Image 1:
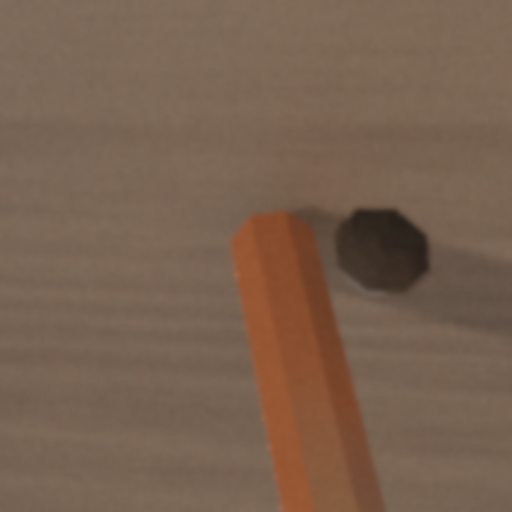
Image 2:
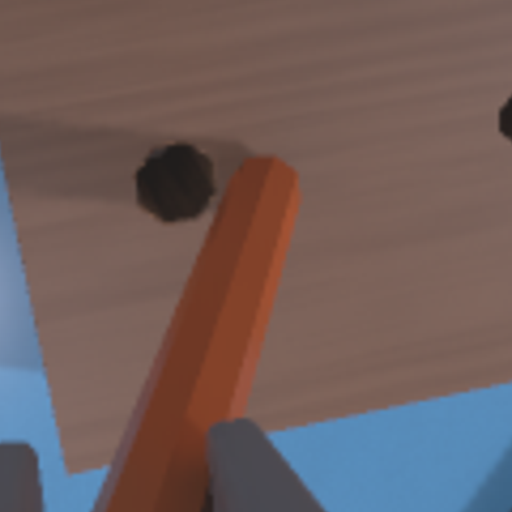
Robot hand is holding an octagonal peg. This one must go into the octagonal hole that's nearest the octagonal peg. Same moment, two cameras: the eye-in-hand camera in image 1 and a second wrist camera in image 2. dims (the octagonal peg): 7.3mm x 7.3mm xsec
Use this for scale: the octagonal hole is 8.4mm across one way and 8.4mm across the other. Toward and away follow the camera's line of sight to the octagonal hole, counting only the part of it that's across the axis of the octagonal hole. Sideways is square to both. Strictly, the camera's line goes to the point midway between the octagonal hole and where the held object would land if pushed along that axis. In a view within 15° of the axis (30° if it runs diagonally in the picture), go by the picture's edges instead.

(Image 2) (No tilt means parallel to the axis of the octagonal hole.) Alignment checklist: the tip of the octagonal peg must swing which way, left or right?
left
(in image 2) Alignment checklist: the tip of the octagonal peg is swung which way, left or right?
right
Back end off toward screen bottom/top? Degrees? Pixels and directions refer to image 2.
Toward screen bottom, 2°
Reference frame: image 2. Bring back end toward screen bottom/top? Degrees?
Toward screen top, 2°
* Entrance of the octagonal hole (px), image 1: (381, 252)
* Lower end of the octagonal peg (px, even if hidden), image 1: (272, 246)
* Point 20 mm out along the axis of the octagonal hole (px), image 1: (334, 374)
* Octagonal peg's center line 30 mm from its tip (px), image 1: (316, 436)
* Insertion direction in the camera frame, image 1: [0.12, -0.60, 0.79]
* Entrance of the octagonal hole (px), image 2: (176, 183)
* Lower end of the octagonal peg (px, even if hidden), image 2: (265, 188)
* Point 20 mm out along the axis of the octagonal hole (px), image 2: (213, 246)
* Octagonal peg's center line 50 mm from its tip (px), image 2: (192, 404)
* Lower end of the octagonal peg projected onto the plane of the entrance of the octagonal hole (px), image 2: (261, 182)
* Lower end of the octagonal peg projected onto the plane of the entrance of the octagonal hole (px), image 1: (278, 234)
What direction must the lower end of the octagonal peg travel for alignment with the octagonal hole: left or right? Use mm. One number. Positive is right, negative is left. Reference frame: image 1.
9
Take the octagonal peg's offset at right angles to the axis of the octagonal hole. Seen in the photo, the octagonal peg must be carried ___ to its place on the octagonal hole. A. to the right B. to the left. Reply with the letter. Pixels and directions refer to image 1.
A
